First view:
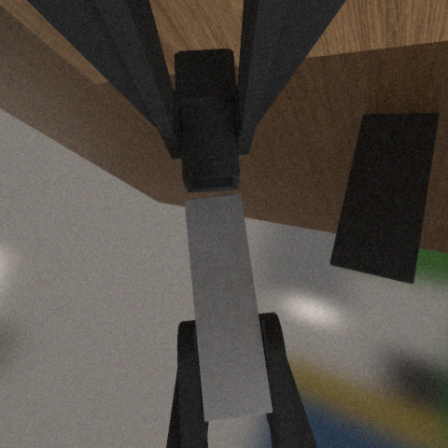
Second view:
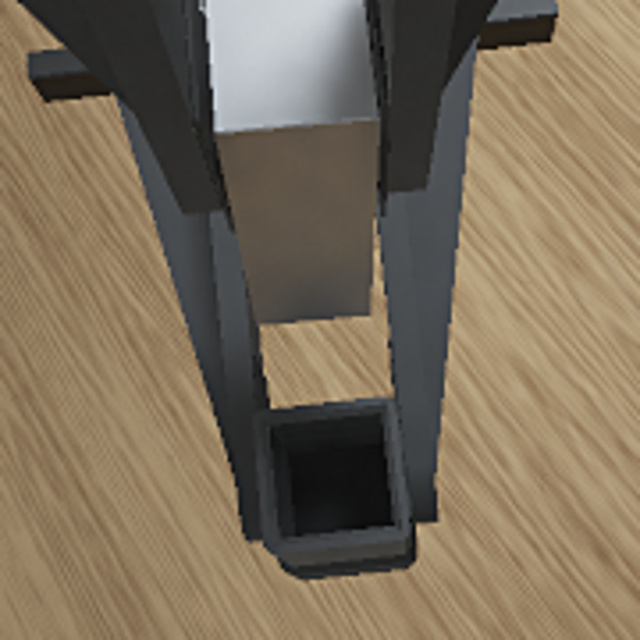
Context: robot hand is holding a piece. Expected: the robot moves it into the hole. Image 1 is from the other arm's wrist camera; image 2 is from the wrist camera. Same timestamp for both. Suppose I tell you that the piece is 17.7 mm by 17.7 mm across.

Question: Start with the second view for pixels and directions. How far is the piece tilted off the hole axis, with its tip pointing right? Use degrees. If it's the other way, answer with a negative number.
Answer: -2.8
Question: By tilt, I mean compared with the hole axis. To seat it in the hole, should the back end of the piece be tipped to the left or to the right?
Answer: left
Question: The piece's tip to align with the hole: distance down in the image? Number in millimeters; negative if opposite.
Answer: 30.2
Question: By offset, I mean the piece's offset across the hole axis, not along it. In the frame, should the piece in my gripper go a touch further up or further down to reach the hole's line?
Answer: down
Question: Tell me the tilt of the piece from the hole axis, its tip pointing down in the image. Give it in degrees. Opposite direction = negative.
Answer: 4.9
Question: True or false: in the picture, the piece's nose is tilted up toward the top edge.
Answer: False
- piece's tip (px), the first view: [213, 204]
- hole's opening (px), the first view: [212, 184]
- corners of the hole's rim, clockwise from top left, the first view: [188, 180], [234, 177], [232, 188], [192, 191]
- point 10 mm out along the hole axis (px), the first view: [213, 206]
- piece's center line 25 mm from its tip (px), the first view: [222, 279]
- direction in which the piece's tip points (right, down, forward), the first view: [-0.12, -0.95, 0.28]
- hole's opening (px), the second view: [330, 474]
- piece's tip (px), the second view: [308, 268]
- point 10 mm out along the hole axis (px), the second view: [326, 465]
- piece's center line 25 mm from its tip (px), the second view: [302, 197]
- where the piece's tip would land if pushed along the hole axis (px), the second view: [316, 296]
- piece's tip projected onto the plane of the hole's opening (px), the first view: [211, 161]
